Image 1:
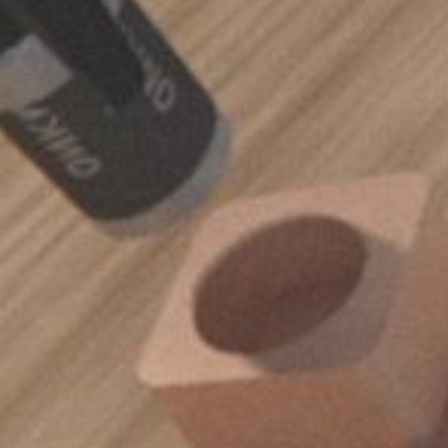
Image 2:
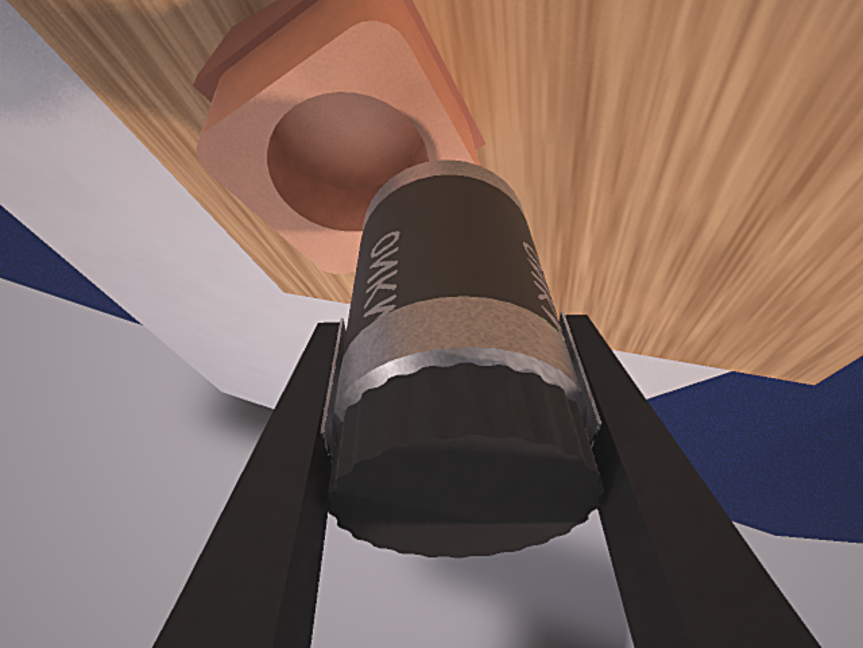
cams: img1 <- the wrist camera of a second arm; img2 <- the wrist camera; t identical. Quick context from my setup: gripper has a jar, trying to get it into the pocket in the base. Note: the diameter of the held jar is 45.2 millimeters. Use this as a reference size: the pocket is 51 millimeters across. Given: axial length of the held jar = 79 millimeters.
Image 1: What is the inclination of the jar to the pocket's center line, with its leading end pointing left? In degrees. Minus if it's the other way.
-7

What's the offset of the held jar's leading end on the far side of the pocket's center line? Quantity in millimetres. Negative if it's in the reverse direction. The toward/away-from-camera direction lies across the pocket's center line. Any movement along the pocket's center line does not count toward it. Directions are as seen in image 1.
24.1

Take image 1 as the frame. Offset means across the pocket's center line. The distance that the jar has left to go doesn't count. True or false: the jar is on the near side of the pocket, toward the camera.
False
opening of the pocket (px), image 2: (350, 171)

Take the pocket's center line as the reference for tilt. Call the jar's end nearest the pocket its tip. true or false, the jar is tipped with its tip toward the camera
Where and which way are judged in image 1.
false

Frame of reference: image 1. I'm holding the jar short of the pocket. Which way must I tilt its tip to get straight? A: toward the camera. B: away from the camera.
A
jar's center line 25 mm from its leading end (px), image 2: (448, 291)
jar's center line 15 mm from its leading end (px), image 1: (131, 137)
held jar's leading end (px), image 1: (162, 173)
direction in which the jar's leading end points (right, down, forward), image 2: [-0.02, -0.70, 0.72]
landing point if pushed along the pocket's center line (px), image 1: (218, 260)
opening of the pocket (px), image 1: (277, 282)
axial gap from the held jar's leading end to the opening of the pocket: 32.7 mm
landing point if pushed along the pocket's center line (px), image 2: (431, 165)
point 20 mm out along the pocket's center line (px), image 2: (350, 212)
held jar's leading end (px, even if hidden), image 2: (444, 234)

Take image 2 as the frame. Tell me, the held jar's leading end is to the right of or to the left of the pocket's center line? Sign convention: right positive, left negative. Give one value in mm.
26.2
